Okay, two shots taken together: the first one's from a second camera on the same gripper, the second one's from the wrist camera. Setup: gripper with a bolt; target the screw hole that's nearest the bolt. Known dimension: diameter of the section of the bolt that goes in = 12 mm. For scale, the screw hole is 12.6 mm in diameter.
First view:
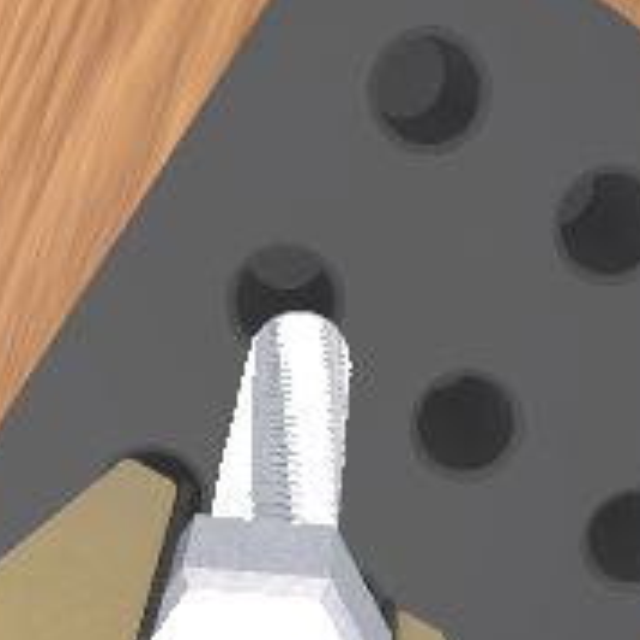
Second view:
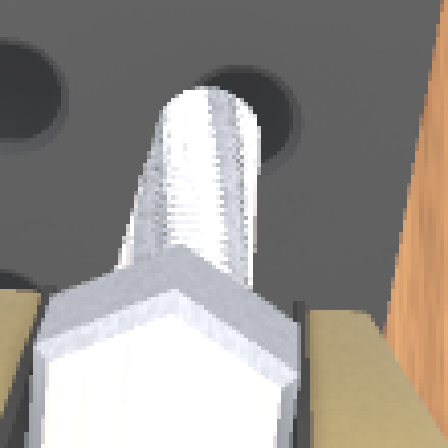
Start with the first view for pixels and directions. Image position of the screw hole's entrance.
(285, 304)

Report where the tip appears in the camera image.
(300, 356)

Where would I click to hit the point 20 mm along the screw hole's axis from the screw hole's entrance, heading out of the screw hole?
(286, 338)

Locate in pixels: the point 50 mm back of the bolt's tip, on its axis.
(271, 544)

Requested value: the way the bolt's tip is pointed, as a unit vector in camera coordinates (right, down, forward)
[0.01, -0.43, 0.90]

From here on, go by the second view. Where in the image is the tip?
(207, 135)

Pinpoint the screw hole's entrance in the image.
(240, 123)

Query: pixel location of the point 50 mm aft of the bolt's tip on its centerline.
(180, 302)

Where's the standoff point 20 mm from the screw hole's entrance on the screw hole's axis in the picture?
(235, 196)

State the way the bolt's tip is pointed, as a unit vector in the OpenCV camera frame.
[0.00, -0.36, 0.93]

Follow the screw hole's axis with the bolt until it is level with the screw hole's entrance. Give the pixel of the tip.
(211, 99)

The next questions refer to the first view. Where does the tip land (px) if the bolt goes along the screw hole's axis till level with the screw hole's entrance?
(299, 338)

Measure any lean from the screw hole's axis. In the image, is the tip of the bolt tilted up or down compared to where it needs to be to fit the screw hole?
up

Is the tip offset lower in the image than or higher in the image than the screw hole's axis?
Lower

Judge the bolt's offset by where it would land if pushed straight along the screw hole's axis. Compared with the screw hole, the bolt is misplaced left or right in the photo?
Right

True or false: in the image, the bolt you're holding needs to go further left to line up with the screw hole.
True

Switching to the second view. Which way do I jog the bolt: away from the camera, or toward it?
away
